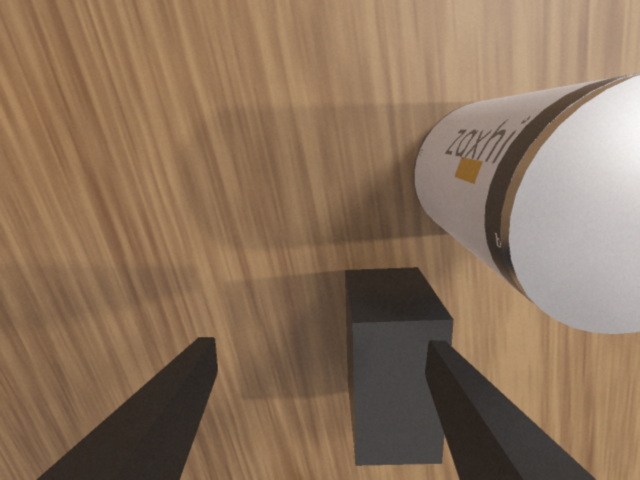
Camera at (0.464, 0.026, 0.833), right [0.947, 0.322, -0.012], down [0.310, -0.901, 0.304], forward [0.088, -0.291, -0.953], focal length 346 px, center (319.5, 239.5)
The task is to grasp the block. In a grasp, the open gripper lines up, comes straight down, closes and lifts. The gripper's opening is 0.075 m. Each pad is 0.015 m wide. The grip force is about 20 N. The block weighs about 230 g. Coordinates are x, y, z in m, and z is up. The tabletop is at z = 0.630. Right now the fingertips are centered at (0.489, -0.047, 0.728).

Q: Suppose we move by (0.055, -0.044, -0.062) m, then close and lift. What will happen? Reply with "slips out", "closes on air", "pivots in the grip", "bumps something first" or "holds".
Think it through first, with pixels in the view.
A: Open fingertips: (323, 375) and (452, 377)
Their height above the table: 0.035 m
Way in: clear.
The fingers overlap it by 0.028 m from their tips.
Width at the pads: 0.046 m
Once gripped, the pads press on it head-on.
Weight: about 230 g
Center of mass: (389, 358), 0.010 m horizontally from the middle of where it's gripped
The pads can hold that.
Answer: holds

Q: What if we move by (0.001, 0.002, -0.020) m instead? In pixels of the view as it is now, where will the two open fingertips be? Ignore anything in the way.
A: (235, 319) and (417, 321)
